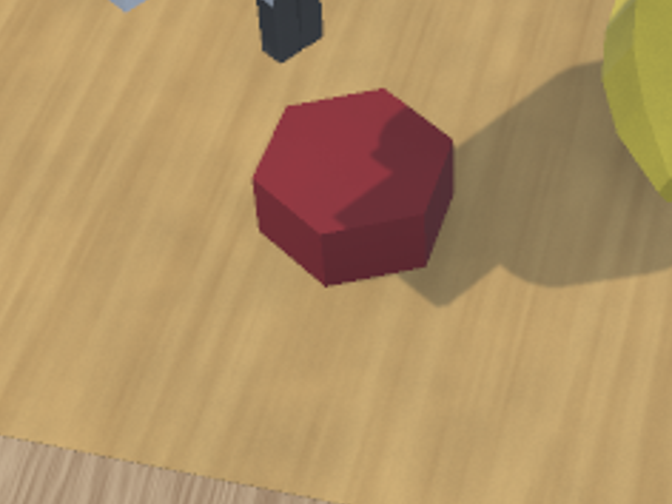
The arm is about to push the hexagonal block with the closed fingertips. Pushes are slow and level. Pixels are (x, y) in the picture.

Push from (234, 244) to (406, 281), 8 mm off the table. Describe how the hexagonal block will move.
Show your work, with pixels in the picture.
In the picture, it goes mostly right.
The center of mass is at (355, 185). Projected to the push's height, it's at (355, 193).
The push's line passes below the center of mass.
Pushing right, below the center of mass, turns it counterclockwise.
Answer: It slides, and turns counterclockwise by about 25° (seen from above).
